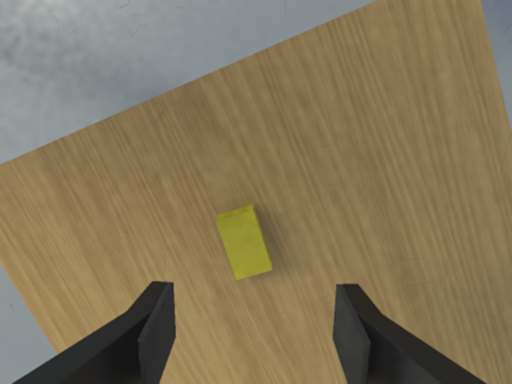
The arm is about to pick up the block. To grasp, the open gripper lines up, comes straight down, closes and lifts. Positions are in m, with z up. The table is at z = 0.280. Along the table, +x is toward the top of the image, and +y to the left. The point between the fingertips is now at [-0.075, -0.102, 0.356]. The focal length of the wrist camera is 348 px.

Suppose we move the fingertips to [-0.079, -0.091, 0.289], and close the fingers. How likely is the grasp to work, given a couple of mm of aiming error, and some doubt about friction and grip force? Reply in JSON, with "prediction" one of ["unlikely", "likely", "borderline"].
{"prediction": "borderline"}

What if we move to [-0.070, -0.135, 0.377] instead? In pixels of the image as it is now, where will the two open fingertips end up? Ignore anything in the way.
[278, 334] and [473, 336]
